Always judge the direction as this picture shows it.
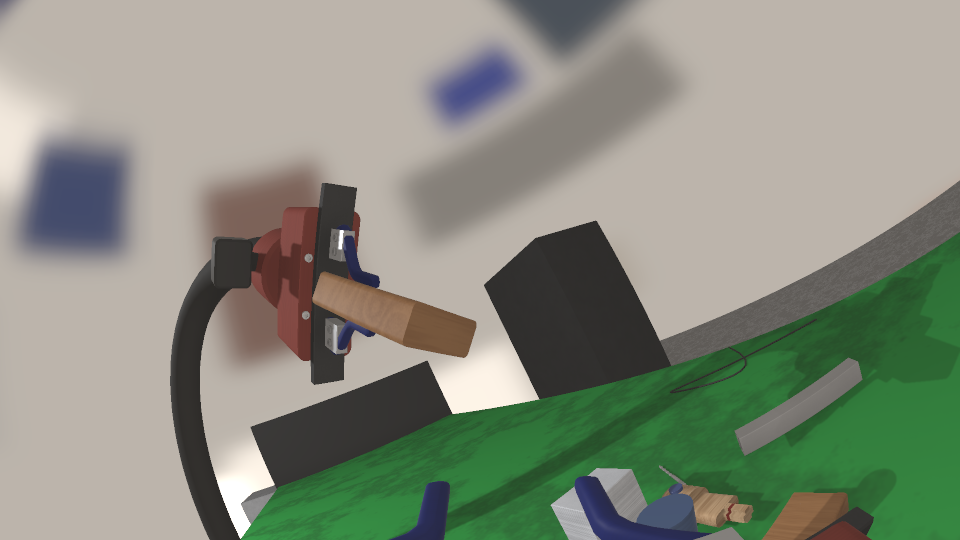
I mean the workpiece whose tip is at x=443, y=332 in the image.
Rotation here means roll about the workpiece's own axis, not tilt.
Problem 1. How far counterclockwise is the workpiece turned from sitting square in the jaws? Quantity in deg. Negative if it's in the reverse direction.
-18
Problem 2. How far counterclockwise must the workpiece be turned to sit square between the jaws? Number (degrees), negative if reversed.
18
